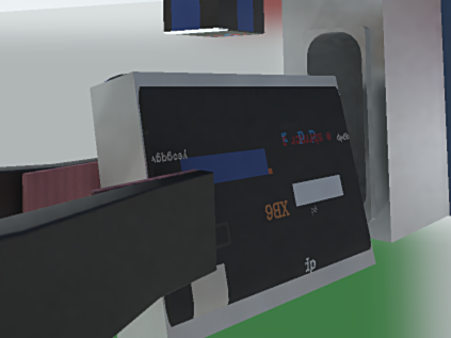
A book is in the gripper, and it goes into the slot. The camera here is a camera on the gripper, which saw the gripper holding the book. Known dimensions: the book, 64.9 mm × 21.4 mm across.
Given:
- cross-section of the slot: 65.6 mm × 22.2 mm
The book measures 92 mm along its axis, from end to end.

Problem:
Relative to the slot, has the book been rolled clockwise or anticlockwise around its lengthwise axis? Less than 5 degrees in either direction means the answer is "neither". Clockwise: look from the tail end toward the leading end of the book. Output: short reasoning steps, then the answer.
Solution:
Across its leading end, its midline runs from (312, 80) to (349, 261)
Matched to the slot, that would run from (328, 78) to (331, 258)
So it's rolled about 12° anticlockwise
Final answer: Anticlockwise

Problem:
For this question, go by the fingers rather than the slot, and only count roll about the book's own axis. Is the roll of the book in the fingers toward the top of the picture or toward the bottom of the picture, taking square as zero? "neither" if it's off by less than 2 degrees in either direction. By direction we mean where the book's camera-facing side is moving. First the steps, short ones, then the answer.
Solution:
Across its leading end, its midline runs from (312, 80) to (349, 261)
Square in the fingers, that would run from (328, 78) to (331, 258)
So it's rolled about 12° toward the top of the picture
Final answer: Up

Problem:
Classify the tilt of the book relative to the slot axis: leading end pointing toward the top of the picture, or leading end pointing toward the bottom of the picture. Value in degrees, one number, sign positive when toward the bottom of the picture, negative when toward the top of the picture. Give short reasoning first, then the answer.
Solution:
Leading end at (330, 167)
50 mm back along its center line: (238, 183)
If it were straight, that would be at (239, 189)
The difference has a component of 5.5 px toward the top of the picture
At about 3.48 px/mm, that's 5.5 / 3.48 = 1.6 mm
Its tail end leans asin(1.6 / 50) = 2° that way, so its leading end points toward the bottom of the picture
Final answer: 2
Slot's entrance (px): (335, 121)
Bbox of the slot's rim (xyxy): [307, 31, 366, 213]
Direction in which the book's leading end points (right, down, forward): [0.76, 0.04, 0.65]
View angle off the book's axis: 33 degrees
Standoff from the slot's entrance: 4.4 mm
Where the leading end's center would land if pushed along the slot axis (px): (336, 166)
